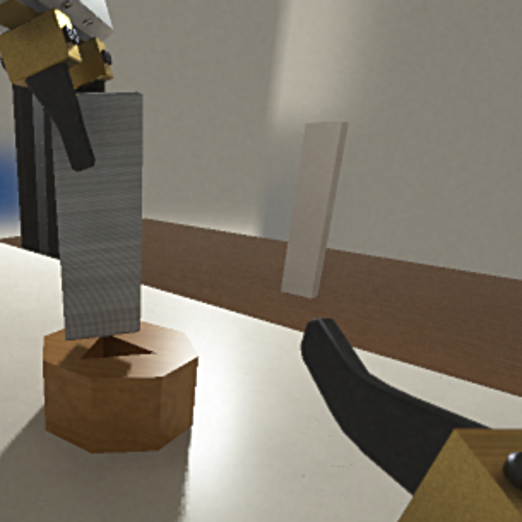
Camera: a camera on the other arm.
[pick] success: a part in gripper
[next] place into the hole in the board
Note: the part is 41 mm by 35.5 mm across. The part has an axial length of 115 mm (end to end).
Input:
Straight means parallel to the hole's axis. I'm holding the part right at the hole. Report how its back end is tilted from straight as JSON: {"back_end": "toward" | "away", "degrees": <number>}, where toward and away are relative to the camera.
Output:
{"back_end": "toward", "degrees": 5}
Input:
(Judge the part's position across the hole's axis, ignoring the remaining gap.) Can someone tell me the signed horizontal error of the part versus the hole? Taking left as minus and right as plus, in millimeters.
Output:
-8.3 mm
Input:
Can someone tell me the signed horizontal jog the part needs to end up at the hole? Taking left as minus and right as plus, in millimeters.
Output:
+8.3 mm
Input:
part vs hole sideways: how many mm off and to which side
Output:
8.3 mm, left
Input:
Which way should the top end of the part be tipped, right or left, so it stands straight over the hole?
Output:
It should be tipped right.
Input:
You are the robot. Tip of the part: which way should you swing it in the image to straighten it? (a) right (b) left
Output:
b
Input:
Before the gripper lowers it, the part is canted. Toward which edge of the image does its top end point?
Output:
Left
